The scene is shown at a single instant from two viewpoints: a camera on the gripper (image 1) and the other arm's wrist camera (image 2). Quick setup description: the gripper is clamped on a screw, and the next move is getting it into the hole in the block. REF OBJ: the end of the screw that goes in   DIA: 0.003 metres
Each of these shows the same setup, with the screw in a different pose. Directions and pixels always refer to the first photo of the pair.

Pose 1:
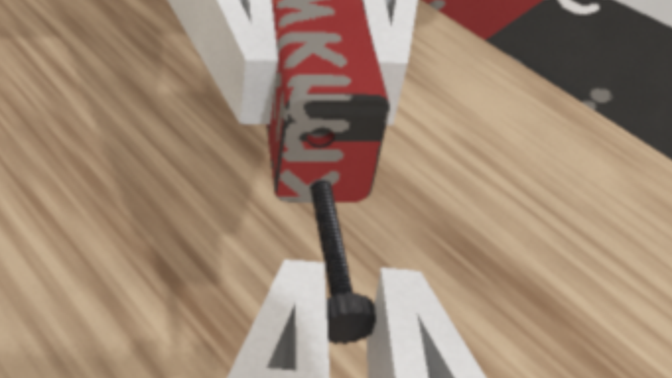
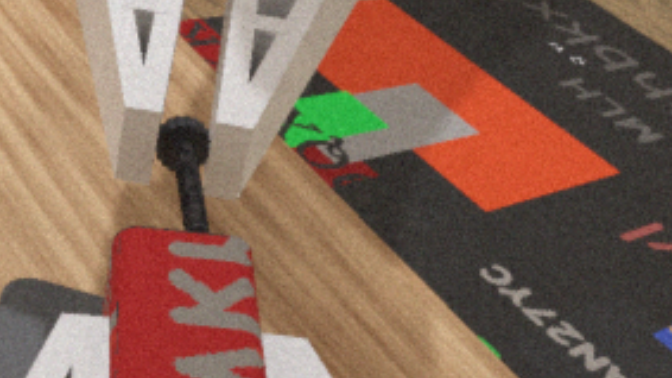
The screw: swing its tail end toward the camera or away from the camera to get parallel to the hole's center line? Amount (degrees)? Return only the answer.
Toward, 5°

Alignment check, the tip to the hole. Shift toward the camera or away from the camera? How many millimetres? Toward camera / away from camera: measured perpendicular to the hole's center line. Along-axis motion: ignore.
Toward, 0.1 mm

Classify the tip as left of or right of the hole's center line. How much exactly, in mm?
Left, 1.2 mm
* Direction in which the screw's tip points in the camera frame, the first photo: [-0.11, -0.71, 0.70]

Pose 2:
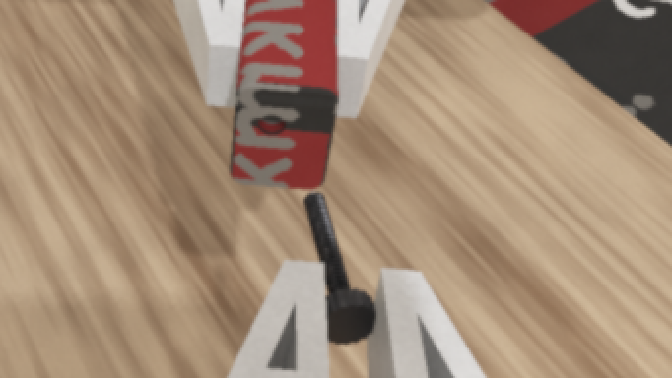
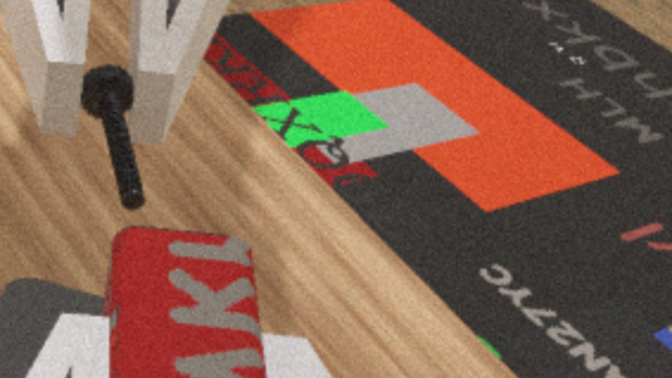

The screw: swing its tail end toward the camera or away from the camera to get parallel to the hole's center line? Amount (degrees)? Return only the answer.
Away, 5°

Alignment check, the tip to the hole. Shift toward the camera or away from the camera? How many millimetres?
Toward, 0.5 mm

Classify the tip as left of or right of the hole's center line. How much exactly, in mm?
Right, 6.2 mm
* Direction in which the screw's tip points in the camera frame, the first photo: [-0.15, -0.60, 0.79]

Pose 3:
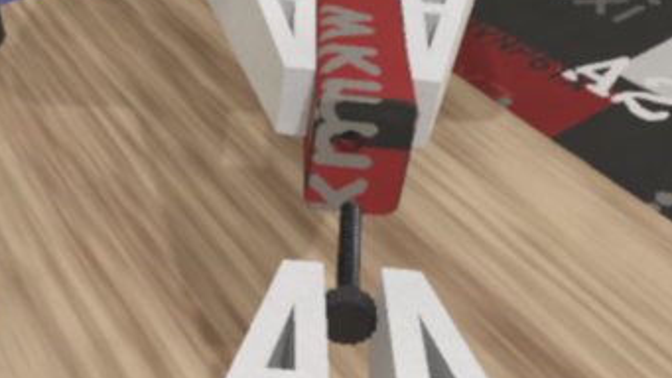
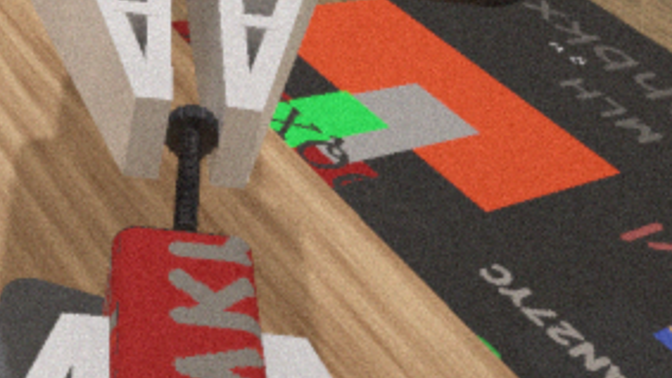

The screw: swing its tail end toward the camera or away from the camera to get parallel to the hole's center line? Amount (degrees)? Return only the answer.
Away, 2°

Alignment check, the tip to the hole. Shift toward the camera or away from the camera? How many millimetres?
Toward, 2.5 mm

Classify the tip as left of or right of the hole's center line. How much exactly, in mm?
Left, 0.6 mm
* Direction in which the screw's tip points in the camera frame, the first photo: [0.11, -0.52, 0.85]

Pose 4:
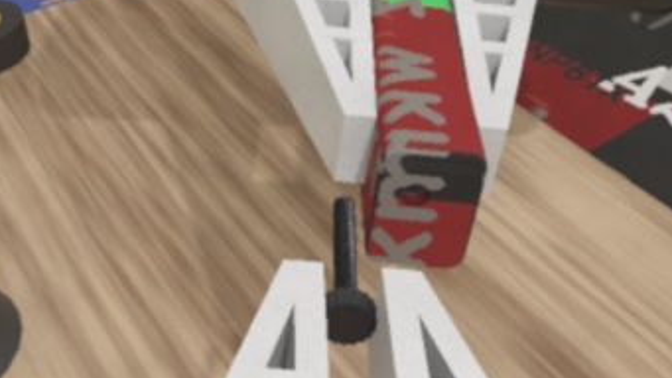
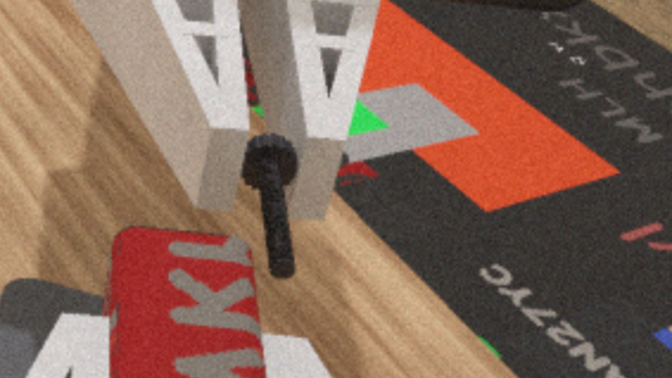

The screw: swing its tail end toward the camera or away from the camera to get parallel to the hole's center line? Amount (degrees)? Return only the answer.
0°

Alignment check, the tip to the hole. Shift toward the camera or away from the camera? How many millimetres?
Away, 2.5 mm

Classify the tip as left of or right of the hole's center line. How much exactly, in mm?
Left, 9.9 mm
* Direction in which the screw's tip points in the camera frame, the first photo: [0.06, -0.56, 0.83]

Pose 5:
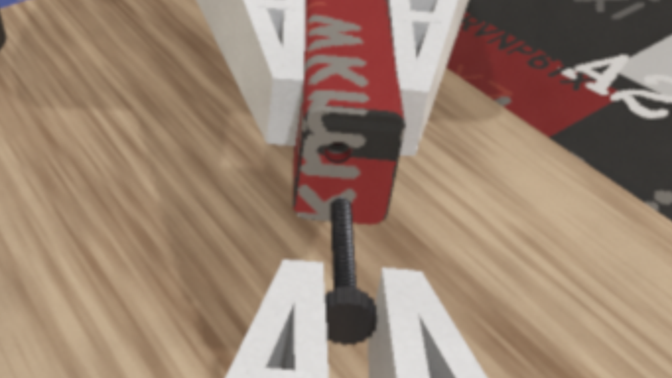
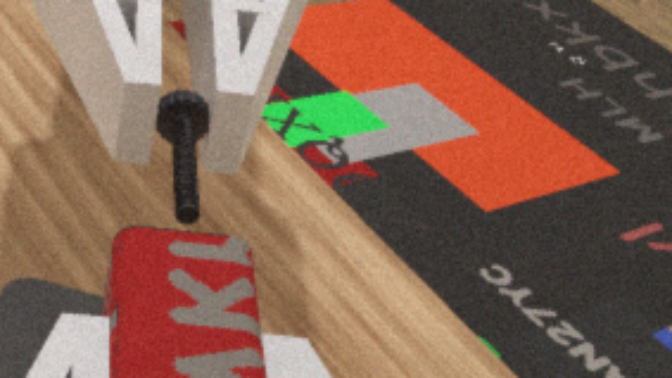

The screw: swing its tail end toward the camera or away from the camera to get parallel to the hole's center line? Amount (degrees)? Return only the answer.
0°

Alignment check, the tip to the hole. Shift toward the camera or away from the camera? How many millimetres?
0.0 mm

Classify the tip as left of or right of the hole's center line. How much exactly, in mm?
0.0 mm
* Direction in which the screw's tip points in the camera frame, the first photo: [0.04, -0.55, 0.83]

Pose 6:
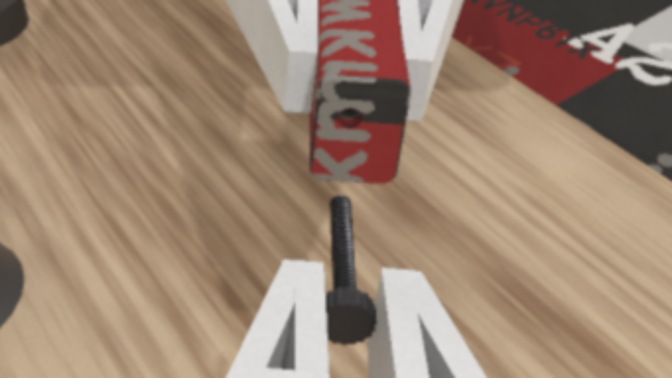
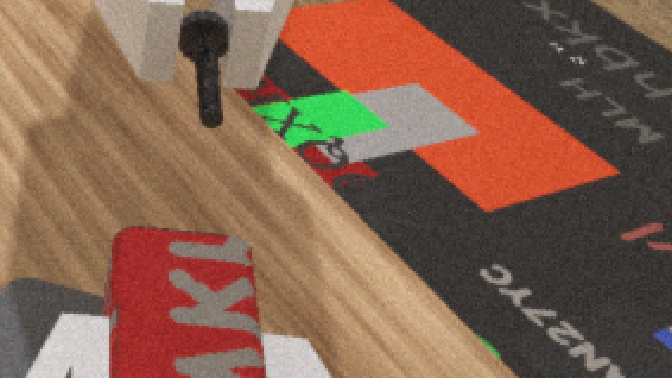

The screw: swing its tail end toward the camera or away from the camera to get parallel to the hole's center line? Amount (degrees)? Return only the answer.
0°

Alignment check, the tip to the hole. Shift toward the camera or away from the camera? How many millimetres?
Away, 4.9 mm

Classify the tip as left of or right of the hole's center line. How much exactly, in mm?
Left, 2.1 mm
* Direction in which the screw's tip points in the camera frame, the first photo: [0.03, -0.57, 0.82]
